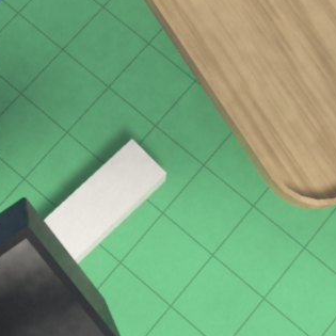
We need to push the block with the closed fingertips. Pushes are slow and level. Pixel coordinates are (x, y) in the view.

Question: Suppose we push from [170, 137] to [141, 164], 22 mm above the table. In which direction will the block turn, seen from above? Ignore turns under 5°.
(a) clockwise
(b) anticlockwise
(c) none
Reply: c
